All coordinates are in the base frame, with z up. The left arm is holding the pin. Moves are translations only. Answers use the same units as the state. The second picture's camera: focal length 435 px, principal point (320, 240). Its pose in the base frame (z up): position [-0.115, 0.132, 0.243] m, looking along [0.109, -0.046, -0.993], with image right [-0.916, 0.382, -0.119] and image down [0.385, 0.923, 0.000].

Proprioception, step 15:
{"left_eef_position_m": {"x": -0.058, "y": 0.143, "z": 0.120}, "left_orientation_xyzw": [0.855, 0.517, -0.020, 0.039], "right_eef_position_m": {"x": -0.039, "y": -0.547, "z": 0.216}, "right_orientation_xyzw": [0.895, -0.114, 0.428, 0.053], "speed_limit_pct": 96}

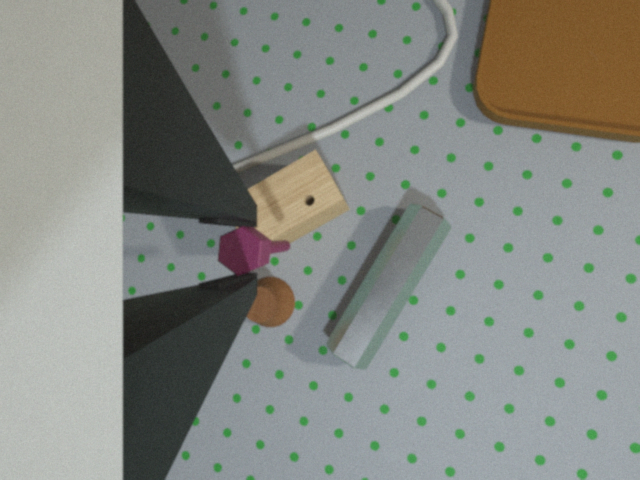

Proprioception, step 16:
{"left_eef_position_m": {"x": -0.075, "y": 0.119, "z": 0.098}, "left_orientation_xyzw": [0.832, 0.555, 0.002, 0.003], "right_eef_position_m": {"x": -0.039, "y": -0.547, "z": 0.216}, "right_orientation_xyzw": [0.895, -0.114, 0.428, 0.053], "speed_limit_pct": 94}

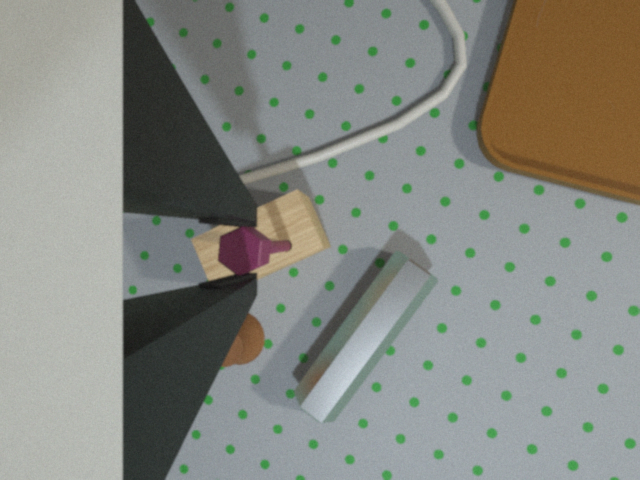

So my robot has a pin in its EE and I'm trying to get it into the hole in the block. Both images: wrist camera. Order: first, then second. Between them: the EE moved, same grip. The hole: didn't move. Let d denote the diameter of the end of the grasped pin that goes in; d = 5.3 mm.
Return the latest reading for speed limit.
94%

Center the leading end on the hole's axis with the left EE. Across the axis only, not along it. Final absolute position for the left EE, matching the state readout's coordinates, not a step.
{"x": -0.075, "y": 0.119, "z": 0.098}
